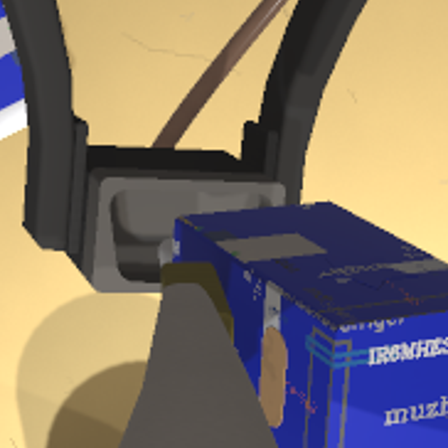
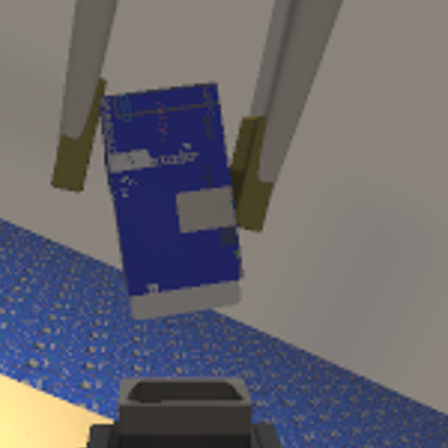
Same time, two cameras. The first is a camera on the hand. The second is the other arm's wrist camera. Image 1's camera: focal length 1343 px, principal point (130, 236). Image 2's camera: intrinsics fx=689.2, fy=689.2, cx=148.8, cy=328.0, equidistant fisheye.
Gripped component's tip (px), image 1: (231, 270)
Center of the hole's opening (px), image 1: (189, 237)
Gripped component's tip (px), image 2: (184, 307)
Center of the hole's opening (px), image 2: (183, 390)
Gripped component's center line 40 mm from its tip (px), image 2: (159, 133)
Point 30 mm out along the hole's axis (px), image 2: (185, 266)
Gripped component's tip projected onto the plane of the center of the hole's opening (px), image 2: (183, 391)
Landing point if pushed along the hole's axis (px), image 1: (190, 235)

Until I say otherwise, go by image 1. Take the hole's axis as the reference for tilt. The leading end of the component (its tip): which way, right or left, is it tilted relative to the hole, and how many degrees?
Left, 8°

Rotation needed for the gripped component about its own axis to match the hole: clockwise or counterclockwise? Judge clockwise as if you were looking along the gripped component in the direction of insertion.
Clockwise

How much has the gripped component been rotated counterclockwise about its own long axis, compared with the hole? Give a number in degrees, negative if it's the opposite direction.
5

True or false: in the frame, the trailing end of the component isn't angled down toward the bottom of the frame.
False

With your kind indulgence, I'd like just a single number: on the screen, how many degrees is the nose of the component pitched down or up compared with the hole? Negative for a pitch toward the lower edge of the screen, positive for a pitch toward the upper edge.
+3°
